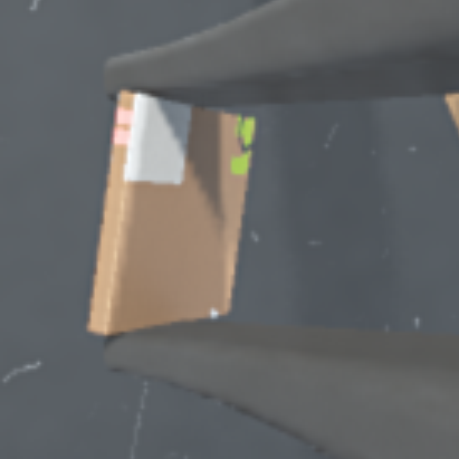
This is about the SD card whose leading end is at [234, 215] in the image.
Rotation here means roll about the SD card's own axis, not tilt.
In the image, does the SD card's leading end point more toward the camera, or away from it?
away
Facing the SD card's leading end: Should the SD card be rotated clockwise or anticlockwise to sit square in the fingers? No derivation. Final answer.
clockwise
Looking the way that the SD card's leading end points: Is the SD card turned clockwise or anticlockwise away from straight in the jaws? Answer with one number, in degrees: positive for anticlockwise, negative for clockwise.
-8
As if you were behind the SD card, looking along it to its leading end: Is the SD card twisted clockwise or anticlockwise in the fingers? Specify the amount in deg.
clockwise, 8°
